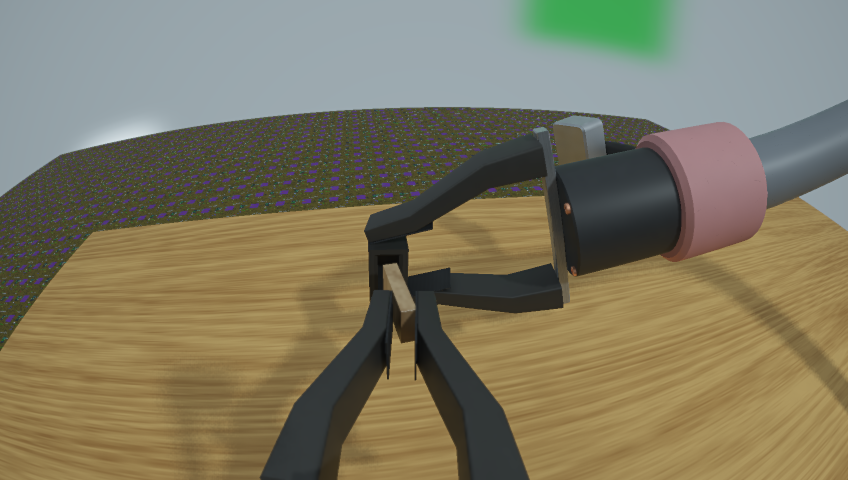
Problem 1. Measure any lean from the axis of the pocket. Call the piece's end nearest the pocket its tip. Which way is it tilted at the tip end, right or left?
left

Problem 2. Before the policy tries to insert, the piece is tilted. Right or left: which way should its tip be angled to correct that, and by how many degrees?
Right, 10 degrees

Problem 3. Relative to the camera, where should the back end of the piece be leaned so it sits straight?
Toward the camera

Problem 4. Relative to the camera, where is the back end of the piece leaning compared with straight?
Away from the camera

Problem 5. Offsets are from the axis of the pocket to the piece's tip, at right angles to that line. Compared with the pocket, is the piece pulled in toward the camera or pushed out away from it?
Pulled in

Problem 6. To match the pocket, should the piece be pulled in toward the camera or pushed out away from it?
Pushed out
